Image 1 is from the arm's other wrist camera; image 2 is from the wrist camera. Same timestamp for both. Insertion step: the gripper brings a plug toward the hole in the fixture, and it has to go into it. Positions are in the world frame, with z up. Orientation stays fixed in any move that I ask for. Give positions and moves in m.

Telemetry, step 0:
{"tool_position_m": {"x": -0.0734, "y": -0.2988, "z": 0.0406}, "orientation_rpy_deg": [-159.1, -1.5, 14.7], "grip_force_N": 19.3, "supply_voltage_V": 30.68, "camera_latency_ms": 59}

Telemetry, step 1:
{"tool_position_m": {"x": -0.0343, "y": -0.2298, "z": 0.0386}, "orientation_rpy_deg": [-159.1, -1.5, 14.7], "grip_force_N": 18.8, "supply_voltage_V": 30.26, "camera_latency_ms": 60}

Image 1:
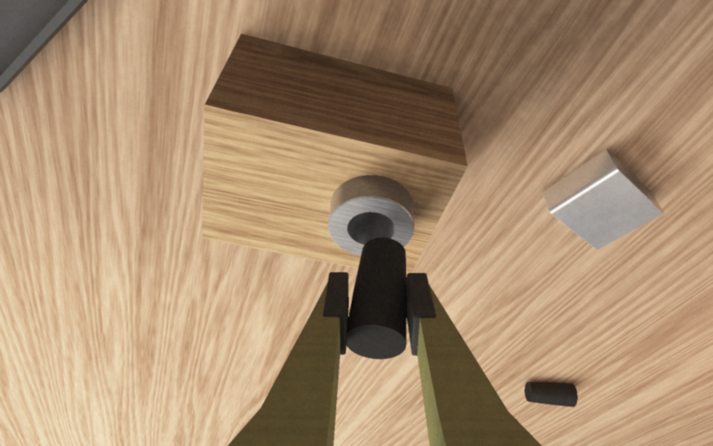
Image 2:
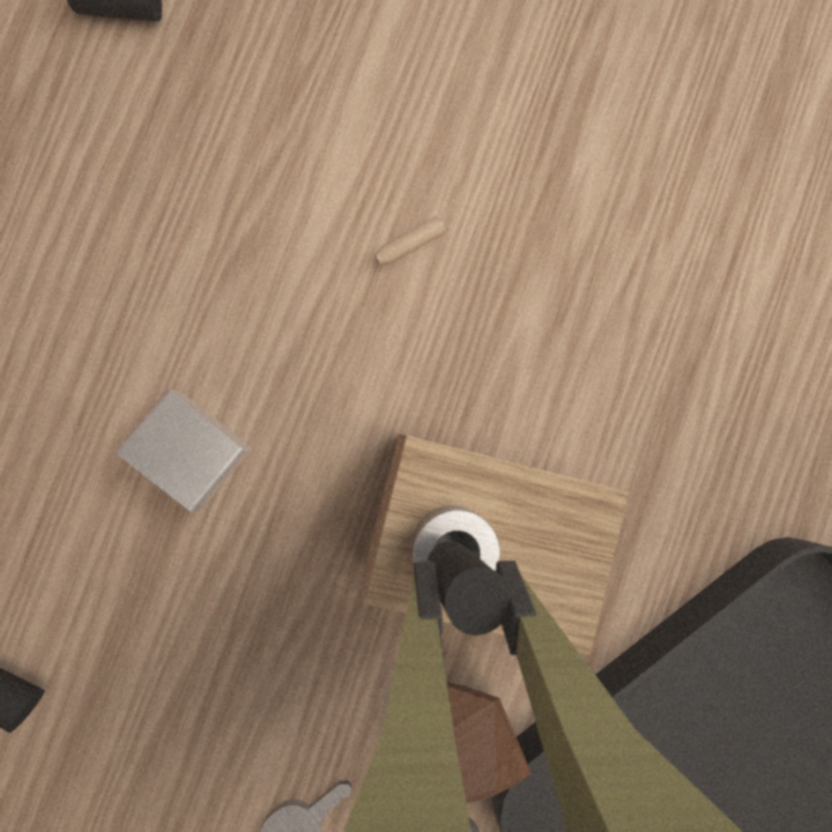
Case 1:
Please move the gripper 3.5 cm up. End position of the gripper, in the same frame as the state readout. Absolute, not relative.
{"x": -0.0343, "y": -0.2298, "z": 0.0736}

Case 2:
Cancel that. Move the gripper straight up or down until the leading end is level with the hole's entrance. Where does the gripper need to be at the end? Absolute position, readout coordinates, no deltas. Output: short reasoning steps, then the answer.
Now at {"x": -0.0343, "y": -0.2298, "z": 0.0386}
Move by {"x": 0.0000, "y": 0.0000, "z": -0.0105}
x: -0.0343 + 0.0000 = -0.0343
y: -0.2298 + 0.0000 = -0.2298
z: 0.0386 - 0.0105 = 0.0281
=> {"x": -0.0343, "y": -0.2298, "z": 0.0281}
